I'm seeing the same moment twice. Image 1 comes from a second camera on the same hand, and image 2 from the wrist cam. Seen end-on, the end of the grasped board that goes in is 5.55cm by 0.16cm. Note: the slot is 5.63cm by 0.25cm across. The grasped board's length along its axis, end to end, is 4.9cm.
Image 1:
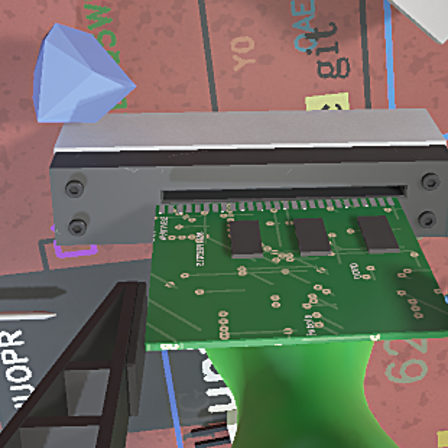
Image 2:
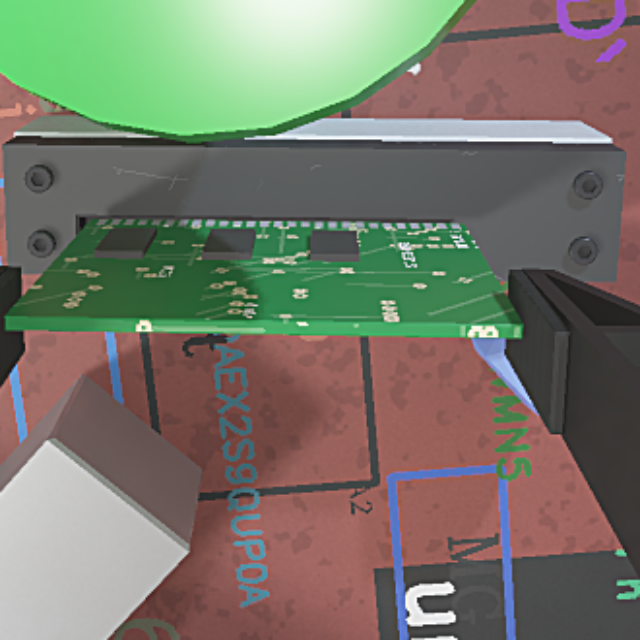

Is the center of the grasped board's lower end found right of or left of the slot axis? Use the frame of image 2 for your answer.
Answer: Right

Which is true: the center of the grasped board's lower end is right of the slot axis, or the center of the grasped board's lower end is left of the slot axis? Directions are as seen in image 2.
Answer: Right

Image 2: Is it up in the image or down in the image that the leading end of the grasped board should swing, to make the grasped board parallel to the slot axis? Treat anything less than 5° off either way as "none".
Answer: none

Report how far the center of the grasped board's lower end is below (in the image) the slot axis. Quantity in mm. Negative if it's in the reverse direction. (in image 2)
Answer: -1.0

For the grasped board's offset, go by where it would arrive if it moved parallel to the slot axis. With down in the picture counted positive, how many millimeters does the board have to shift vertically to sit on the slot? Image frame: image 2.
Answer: 1.0 mm
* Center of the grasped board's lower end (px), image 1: [277, 203]
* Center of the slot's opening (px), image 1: [284, 194]
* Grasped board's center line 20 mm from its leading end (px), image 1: [286, 251]
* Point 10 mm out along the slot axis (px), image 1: [288, 216]
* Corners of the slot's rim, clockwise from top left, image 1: [162, 191], [405, 186], [404, 196], [163, 201]
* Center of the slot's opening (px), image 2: [264, 228]
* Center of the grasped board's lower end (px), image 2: [276, 226]
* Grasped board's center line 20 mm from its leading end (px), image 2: [271, 260]
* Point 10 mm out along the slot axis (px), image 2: [262, 244]
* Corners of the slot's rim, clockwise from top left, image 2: [79, 217], [451, 222], [450, 238], [79, 233]
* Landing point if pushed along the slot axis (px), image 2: [276, 222]
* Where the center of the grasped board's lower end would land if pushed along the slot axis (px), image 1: [276, 198]
